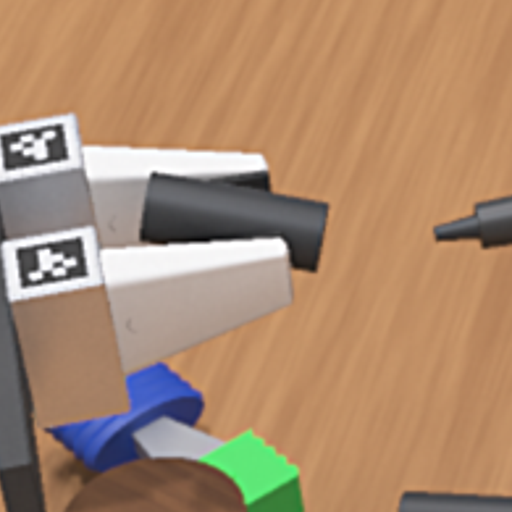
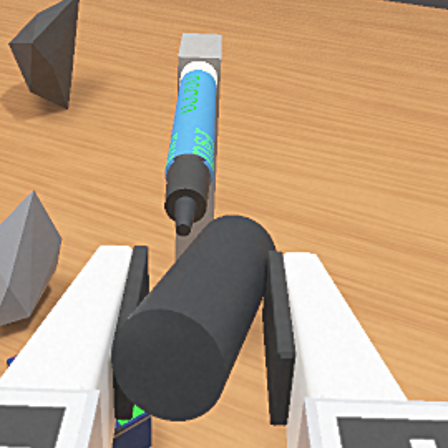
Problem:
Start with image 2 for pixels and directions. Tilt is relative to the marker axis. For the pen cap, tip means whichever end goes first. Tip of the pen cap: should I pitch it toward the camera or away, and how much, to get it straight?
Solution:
Toward, 15°

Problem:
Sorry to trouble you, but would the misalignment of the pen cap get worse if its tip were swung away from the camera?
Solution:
Yes

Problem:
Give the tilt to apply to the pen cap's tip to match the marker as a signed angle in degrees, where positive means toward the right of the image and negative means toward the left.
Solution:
-15°

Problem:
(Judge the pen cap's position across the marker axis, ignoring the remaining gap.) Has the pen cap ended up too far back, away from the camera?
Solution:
No

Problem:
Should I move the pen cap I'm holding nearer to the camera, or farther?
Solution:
I should move it farther.

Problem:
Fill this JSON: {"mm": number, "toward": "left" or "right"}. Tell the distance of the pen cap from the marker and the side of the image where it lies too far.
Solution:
{"mm": 10, "toward": "right"}
